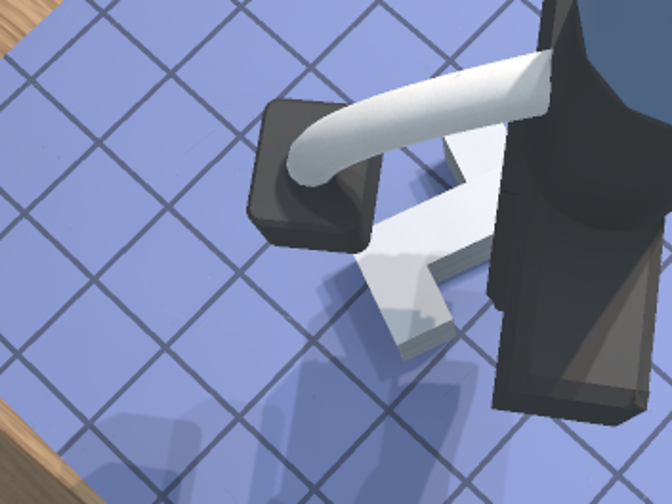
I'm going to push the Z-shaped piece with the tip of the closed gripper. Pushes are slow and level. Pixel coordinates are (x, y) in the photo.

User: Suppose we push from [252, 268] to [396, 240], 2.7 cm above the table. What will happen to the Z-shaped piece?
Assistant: It slides along with almost no turn.
